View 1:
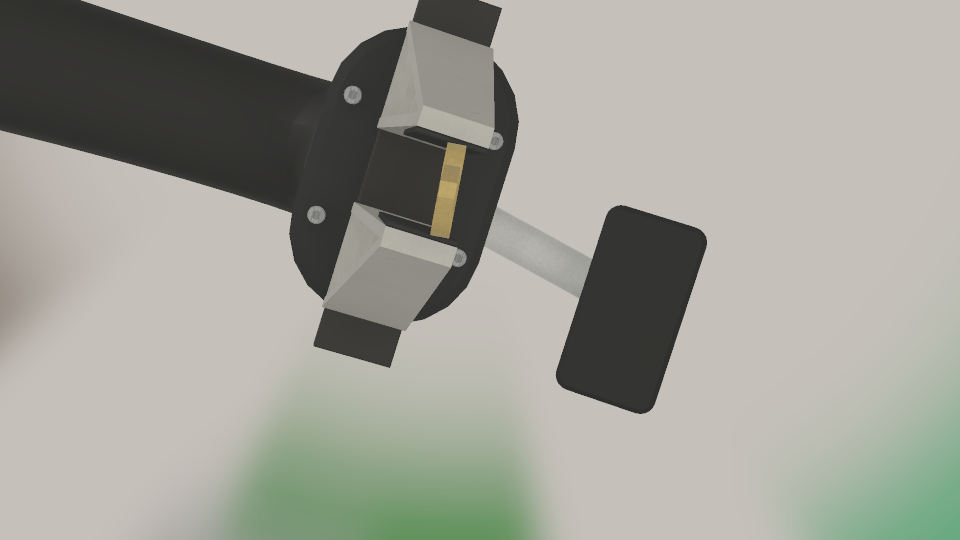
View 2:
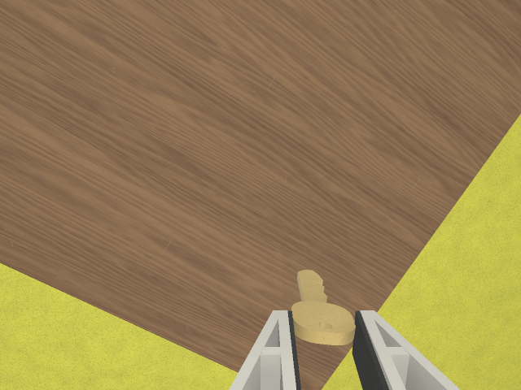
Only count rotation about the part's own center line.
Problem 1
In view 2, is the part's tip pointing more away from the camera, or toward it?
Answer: away

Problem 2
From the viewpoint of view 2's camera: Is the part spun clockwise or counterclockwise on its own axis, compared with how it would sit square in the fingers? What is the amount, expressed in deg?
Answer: clockwise, 6.5°
